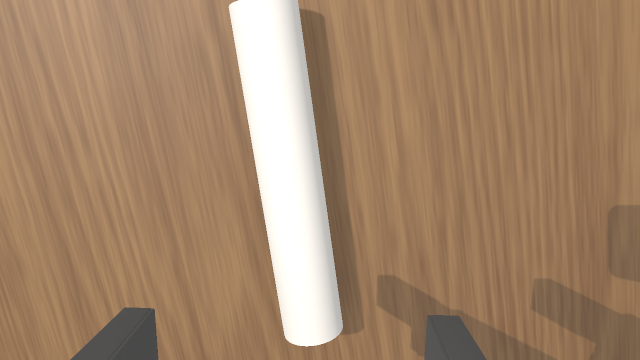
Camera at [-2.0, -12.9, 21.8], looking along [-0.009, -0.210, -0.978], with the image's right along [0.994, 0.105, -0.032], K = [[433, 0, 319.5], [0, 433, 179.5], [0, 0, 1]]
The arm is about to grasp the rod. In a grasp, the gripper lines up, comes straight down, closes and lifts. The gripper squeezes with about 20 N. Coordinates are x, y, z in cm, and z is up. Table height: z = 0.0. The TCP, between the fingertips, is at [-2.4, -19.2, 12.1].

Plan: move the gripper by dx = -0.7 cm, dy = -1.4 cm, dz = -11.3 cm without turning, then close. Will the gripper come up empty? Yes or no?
No

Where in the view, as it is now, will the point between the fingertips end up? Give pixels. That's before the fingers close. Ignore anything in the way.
[295, 237]
